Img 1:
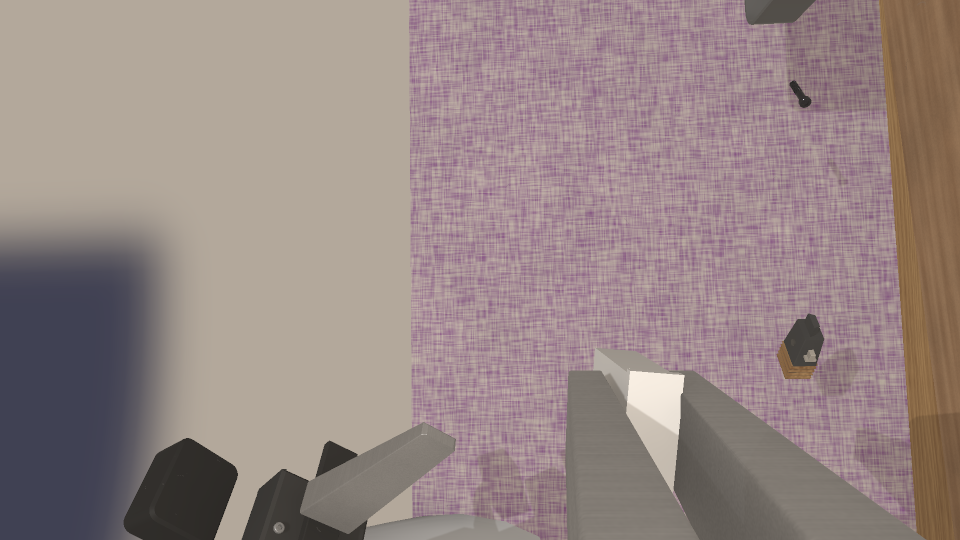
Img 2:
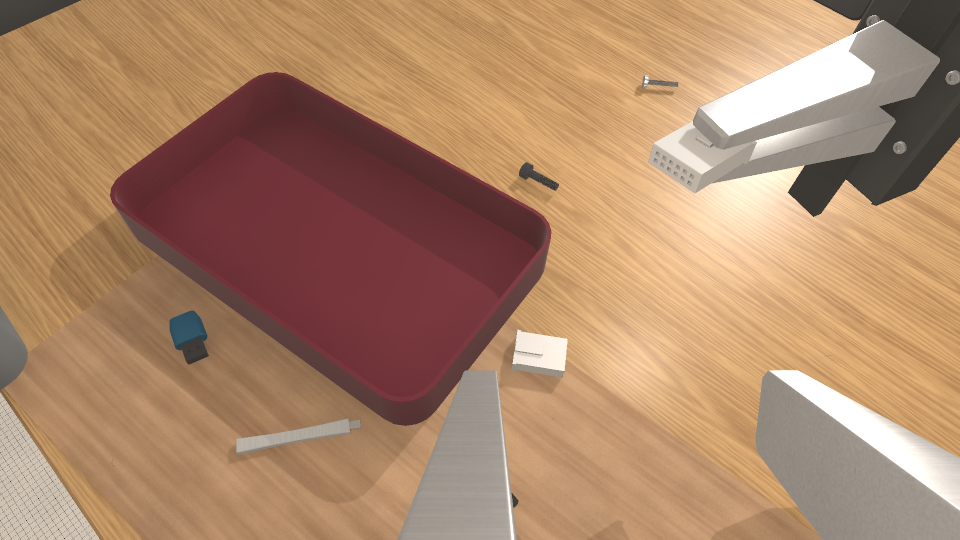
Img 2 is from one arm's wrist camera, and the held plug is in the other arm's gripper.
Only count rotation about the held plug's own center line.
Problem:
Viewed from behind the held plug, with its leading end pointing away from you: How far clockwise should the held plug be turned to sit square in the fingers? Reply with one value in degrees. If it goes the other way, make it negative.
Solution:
-5
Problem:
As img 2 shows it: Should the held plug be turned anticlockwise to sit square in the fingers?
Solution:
no
